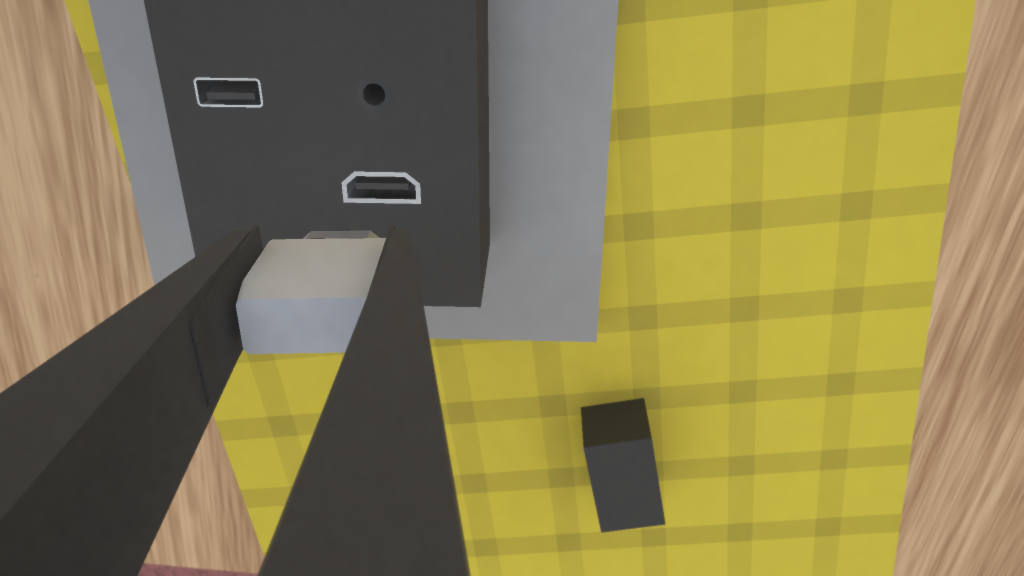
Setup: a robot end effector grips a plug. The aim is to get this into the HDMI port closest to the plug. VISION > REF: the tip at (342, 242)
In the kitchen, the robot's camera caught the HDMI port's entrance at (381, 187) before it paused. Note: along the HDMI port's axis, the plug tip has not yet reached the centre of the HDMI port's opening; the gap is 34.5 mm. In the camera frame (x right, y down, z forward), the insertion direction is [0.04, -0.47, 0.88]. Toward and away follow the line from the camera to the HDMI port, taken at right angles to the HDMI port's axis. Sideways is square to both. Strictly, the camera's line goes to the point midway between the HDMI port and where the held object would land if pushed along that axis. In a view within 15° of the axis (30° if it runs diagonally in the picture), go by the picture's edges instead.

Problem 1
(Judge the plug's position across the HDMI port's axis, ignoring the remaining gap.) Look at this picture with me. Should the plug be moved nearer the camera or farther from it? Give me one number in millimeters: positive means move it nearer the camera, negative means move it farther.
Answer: -2.7 mm
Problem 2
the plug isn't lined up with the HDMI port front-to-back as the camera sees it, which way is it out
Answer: forward, toward the camera
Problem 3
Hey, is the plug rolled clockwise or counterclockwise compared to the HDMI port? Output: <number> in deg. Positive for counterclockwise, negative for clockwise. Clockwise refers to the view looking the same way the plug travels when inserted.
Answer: 0
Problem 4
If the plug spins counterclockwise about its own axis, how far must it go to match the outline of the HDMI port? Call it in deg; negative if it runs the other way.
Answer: 0
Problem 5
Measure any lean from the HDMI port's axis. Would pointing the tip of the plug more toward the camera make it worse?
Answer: No
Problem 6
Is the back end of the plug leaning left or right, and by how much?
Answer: Right, 2°
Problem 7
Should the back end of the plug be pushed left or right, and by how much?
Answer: Left, 2°
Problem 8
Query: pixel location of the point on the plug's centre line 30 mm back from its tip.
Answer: (305, 326)
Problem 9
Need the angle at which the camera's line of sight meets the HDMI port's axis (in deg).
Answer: 23°
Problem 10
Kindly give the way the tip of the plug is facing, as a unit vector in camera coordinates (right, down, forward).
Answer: [-0.03, -0.42, 0.91]
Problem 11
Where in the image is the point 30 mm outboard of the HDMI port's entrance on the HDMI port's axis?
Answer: (350, 248)
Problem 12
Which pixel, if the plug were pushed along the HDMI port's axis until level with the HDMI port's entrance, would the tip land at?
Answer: (379, 173)
